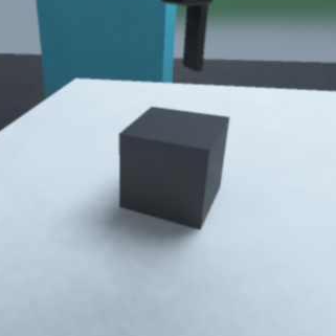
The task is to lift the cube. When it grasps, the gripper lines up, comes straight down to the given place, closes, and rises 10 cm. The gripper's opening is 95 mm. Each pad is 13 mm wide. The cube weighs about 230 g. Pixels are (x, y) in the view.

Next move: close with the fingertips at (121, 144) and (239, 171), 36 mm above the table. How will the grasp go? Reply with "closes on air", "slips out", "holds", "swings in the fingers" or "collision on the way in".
holds
